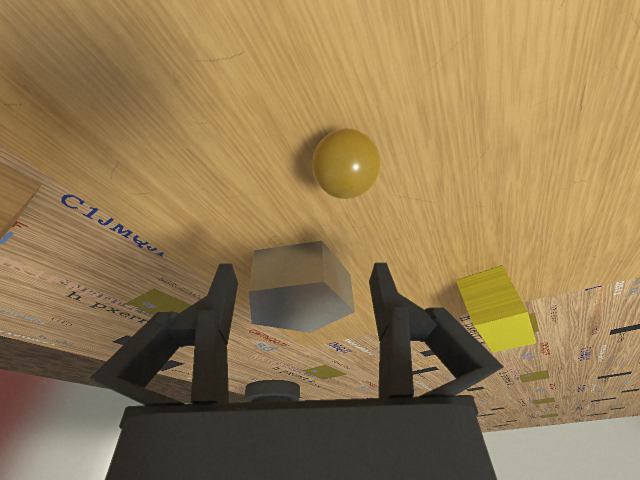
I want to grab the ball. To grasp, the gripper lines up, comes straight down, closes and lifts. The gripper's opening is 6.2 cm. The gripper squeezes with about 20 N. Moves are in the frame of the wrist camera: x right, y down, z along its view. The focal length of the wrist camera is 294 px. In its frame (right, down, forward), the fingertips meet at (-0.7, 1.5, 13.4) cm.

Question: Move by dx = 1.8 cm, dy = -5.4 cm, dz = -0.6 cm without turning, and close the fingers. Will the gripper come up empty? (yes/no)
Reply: no
